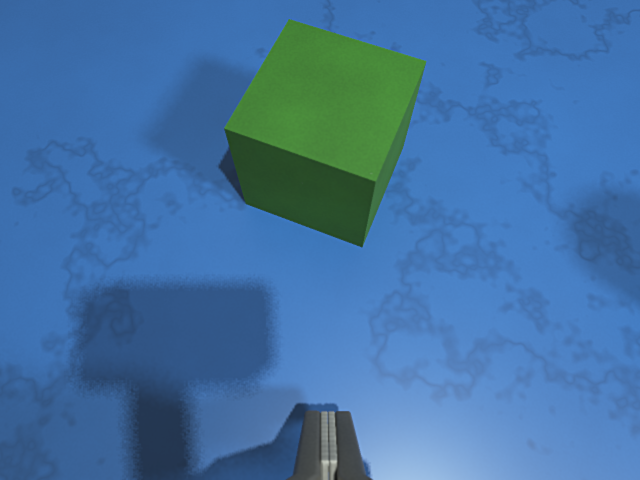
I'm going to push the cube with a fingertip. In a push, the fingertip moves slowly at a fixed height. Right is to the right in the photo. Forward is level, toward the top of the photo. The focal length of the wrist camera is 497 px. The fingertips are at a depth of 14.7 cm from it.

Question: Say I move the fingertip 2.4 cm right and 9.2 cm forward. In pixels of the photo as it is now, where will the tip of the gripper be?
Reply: [390, 161]

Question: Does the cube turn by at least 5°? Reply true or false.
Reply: true

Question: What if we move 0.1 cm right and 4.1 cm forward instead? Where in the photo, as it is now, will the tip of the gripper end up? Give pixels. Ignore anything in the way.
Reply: [329, 293]
